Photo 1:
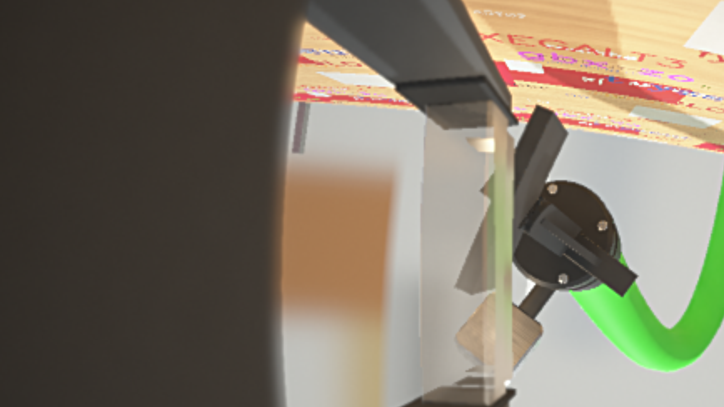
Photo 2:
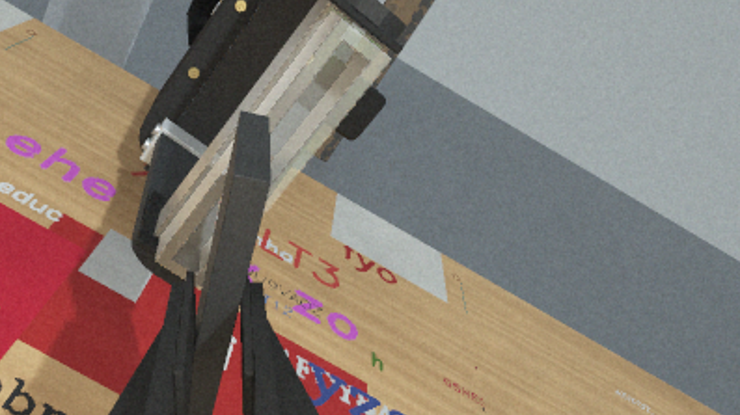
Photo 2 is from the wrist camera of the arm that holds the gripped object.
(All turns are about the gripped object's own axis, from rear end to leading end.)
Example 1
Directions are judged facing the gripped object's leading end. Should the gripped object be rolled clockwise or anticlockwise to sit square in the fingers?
Clockwise
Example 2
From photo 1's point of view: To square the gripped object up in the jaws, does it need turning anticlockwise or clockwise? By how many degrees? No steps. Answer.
Clockwise, 12 degrees
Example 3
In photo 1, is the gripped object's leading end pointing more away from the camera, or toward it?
Toward
